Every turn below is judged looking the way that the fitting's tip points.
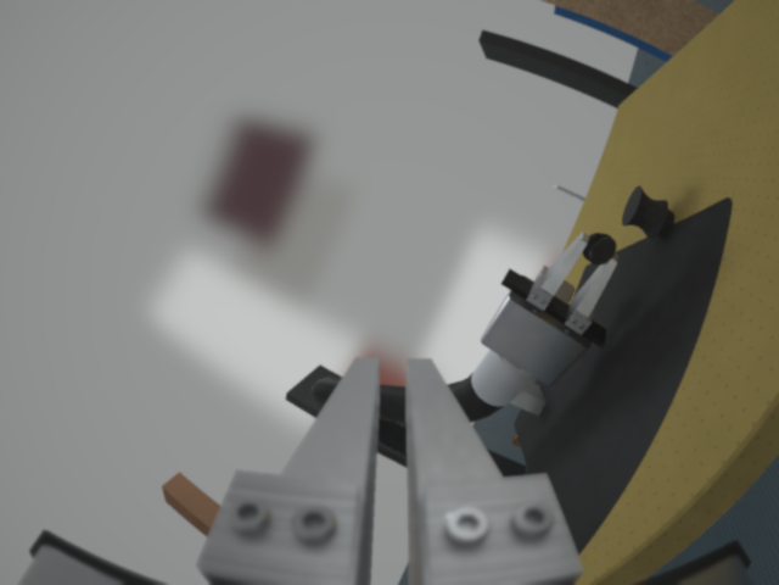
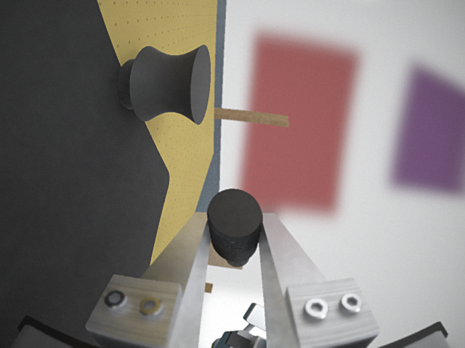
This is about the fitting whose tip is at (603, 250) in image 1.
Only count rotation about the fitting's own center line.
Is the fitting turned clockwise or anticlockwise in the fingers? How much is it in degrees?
20.4° anticlockwise
